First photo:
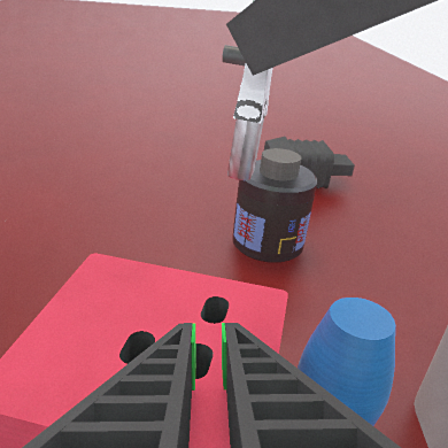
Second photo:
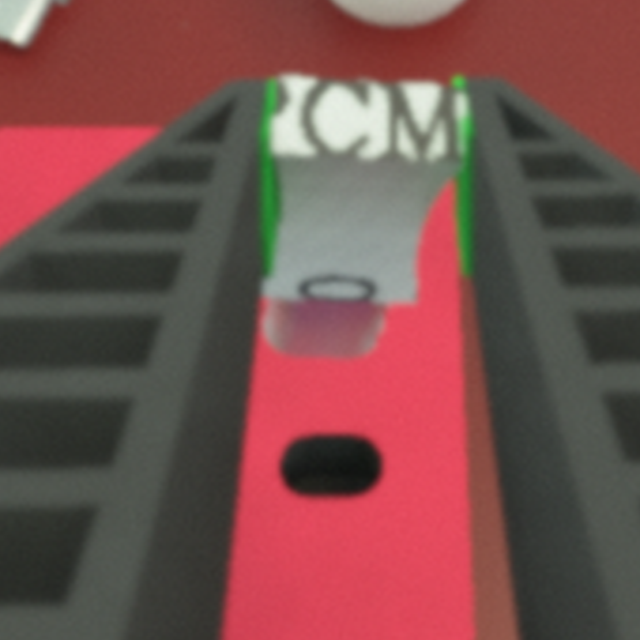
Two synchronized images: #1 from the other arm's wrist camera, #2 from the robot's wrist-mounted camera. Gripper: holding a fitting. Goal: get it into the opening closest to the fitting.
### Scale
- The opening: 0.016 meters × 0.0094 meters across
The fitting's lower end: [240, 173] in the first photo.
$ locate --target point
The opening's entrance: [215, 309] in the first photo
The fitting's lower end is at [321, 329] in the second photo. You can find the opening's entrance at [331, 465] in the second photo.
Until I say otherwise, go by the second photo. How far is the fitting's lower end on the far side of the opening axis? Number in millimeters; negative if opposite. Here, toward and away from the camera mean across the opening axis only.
-3.8

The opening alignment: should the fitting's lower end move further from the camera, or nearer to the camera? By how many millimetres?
3.8 mm further

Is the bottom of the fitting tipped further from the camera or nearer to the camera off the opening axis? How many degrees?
3° further

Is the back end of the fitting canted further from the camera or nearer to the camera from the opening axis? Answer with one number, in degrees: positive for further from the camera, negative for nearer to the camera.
-3
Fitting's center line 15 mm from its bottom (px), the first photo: [249, 125]
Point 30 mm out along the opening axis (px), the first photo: [221, 241]
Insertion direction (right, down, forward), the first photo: [-0.07, 0.85, 0.53]
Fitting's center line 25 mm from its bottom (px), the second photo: [342, 237]
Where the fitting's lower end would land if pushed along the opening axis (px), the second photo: [332, 491]
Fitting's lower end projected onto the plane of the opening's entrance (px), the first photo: [225, 311]
